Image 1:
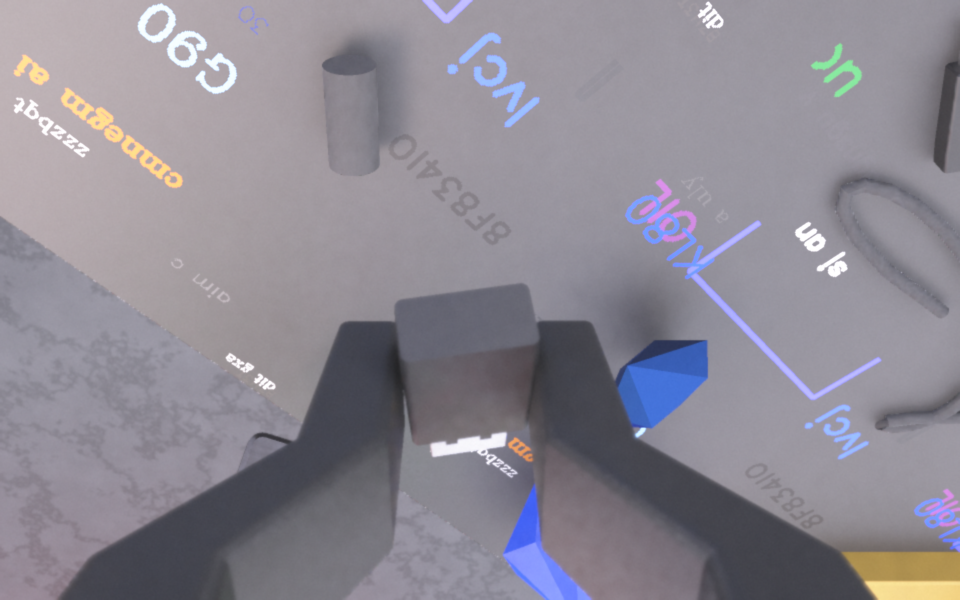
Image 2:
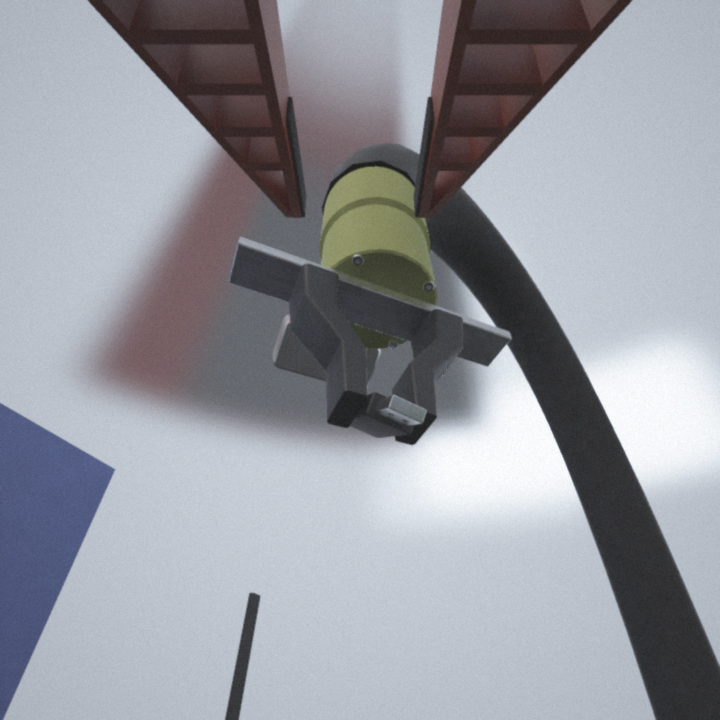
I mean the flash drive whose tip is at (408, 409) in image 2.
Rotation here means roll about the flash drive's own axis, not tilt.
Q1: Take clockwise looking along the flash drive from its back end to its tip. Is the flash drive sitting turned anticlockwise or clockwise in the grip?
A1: anticlockwise

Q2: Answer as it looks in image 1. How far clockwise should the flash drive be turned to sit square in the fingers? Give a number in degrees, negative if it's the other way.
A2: +9

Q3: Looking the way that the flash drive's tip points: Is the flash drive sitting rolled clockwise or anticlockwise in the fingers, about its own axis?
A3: anticlockwise
